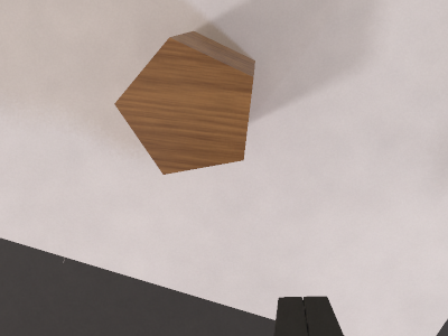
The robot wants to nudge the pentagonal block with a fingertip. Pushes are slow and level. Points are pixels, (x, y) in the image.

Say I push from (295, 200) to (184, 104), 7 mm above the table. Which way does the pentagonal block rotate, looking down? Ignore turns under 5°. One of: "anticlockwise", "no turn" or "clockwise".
clockwise
